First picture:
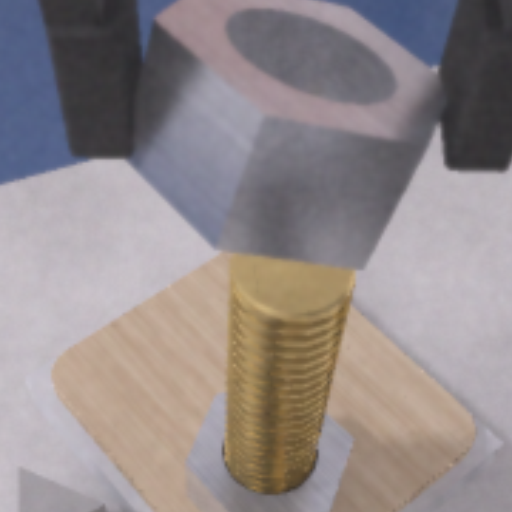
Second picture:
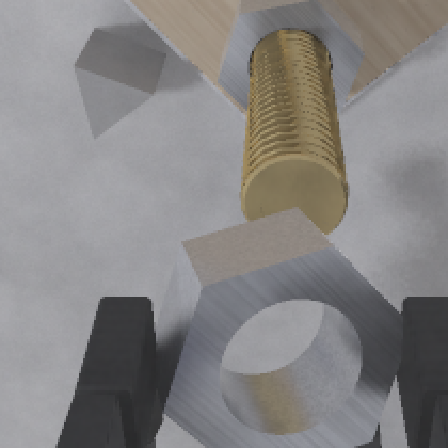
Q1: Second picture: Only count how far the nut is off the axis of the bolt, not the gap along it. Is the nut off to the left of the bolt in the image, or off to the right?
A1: It's off to the left.
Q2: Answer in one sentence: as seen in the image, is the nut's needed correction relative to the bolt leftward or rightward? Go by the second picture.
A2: Its needed correction is rightward.
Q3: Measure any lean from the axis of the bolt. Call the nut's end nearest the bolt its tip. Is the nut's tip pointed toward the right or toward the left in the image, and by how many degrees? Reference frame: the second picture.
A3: Toward the left, 16°
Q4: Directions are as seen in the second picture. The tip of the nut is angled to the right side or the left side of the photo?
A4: It is angled to the left side.
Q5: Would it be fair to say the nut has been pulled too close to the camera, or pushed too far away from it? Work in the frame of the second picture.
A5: pushed
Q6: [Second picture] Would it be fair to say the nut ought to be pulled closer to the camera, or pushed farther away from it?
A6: pulled
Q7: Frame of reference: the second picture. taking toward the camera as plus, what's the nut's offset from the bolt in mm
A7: -7.3 mm
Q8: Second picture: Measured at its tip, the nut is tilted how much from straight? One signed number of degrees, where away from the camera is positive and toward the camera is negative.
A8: +14°
